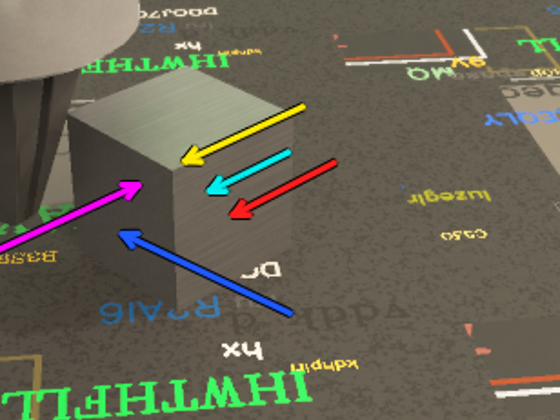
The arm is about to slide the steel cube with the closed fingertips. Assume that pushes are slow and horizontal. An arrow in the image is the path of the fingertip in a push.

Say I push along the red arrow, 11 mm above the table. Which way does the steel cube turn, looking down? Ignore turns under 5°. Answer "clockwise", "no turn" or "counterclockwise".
clockwise
